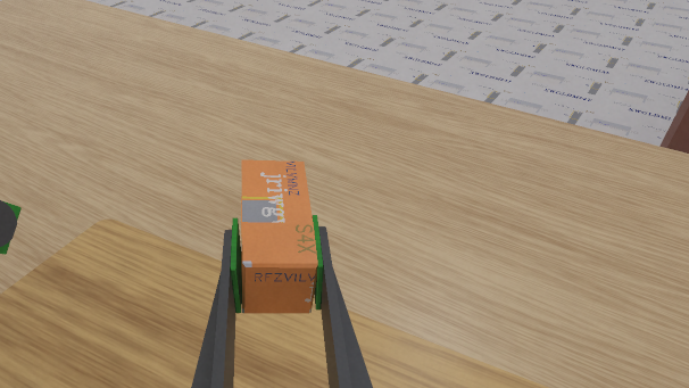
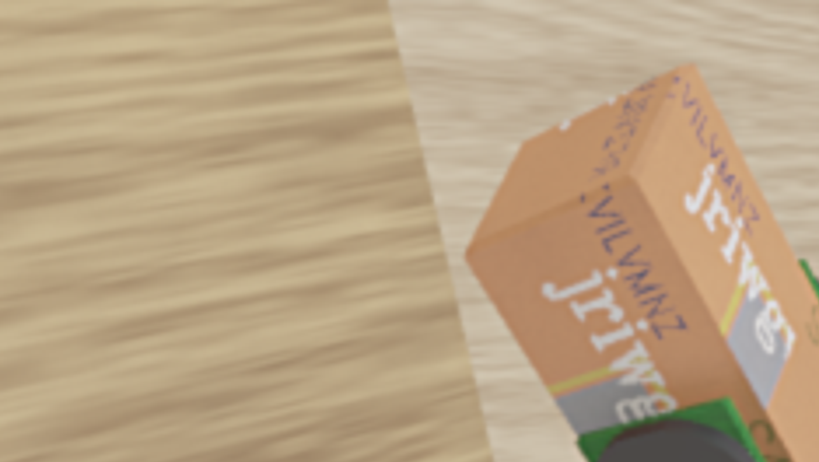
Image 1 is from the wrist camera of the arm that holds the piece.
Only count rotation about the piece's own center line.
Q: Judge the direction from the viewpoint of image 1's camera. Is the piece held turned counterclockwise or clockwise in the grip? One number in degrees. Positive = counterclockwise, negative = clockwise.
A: -5

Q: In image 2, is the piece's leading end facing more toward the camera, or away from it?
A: toward

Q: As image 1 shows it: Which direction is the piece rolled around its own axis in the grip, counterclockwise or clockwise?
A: clockwise

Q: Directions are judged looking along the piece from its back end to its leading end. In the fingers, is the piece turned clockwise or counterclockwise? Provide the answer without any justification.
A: clockwise
